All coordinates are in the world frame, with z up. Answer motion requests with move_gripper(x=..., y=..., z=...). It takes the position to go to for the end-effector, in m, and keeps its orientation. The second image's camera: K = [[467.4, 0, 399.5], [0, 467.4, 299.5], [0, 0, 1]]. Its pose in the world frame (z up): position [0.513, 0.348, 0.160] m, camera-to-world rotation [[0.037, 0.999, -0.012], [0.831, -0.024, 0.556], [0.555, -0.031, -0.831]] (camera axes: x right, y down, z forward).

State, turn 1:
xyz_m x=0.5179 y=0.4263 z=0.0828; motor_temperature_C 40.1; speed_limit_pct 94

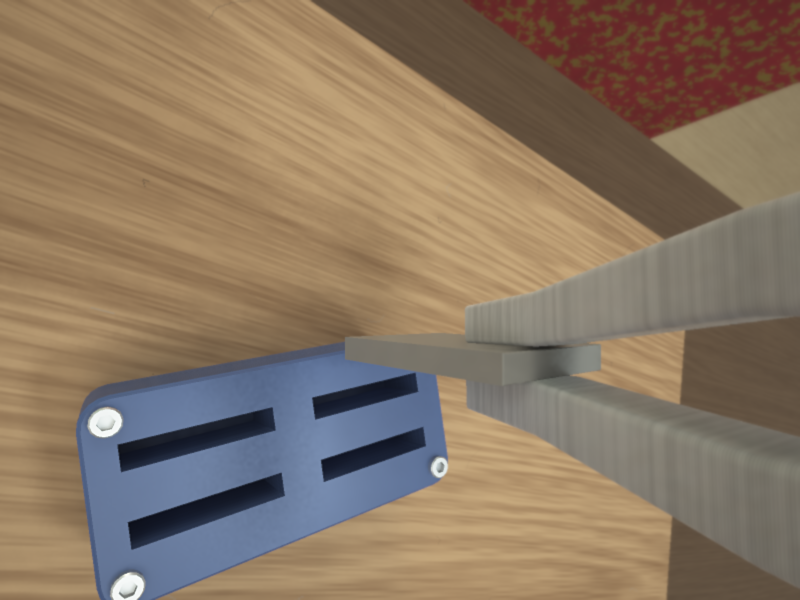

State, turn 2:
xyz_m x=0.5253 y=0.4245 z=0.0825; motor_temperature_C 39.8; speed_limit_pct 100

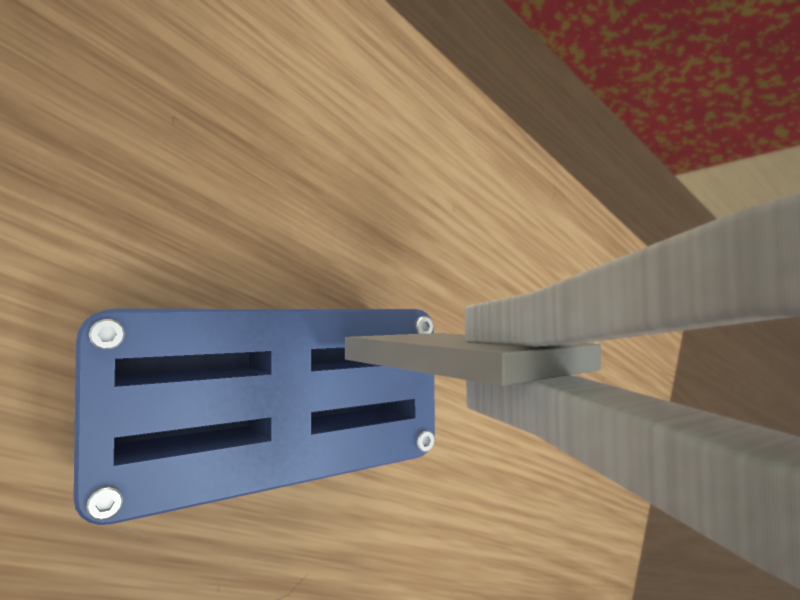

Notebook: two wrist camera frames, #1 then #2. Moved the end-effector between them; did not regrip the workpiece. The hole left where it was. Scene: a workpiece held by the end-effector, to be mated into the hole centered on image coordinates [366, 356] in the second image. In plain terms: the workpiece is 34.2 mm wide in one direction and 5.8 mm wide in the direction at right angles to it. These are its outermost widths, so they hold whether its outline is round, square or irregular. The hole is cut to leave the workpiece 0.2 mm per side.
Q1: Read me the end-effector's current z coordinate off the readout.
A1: 0.0825

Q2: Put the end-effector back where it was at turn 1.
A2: move_gripper(x=0.5179, y=0.4263, z=0.0828)
